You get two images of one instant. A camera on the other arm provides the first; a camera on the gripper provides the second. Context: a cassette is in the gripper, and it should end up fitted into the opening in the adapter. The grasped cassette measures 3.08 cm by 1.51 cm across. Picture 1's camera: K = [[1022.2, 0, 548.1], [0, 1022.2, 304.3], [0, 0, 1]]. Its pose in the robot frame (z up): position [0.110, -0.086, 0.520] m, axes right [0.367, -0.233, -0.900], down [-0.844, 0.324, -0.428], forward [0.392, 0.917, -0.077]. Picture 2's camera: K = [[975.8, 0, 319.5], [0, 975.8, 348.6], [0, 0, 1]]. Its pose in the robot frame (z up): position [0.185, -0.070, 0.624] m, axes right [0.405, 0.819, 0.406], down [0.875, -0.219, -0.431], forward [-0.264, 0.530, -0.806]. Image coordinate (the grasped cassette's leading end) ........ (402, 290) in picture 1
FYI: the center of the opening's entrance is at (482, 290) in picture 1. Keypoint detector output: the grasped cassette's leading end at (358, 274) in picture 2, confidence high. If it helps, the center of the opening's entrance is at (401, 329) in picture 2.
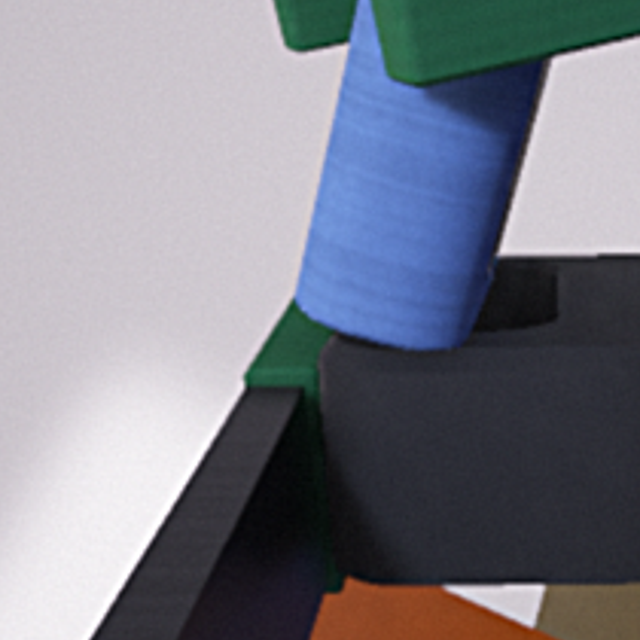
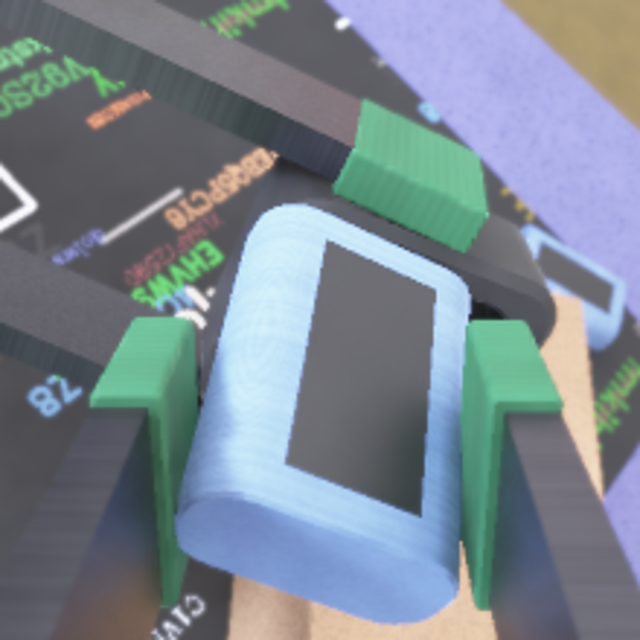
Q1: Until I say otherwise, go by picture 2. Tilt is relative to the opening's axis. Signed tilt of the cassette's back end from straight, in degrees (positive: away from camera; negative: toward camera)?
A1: +12°

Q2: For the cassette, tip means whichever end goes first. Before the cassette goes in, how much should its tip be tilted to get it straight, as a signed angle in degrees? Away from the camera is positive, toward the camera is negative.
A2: +12°

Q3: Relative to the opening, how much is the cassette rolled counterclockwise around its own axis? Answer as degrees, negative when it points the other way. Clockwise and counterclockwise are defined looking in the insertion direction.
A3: -2

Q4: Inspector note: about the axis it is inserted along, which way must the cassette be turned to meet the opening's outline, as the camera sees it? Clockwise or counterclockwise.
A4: counterclockwise

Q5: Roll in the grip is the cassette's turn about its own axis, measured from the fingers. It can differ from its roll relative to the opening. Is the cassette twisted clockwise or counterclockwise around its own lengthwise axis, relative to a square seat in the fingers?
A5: clockwise

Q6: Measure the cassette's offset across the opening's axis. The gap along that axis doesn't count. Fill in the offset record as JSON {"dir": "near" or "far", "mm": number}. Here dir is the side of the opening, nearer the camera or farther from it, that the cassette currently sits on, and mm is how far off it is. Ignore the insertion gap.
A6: {"dir": "near", "mm": 11.5}

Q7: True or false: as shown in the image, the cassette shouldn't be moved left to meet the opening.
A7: True

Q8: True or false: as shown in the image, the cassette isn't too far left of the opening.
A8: False

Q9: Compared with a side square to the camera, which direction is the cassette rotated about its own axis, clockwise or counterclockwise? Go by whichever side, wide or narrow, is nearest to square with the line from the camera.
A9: clockwise

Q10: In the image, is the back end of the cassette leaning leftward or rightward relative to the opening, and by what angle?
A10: Leftward, 12°

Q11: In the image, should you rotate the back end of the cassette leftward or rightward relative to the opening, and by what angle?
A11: Rightward, 12°

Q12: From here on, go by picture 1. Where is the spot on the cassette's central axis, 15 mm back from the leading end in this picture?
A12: (440, 135)

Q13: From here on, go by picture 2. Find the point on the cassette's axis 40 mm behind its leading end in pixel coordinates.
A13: (320, 532)

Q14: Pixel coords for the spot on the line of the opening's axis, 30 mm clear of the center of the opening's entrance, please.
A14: (430, 467)

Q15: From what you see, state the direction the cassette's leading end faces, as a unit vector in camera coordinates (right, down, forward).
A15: [0.13, -0.73, 0.67]

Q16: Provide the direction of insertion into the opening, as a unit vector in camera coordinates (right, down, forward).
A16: [-0.04, -0.55, 0.83]

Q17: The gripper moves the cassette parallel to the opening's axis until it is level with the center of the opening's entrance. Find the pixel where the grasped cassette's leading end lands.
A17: (356, 265)

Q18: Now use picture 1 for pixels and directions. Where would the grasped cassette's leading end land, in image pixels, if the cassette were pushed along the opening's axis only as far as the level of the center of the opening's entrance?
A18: (403, 316)
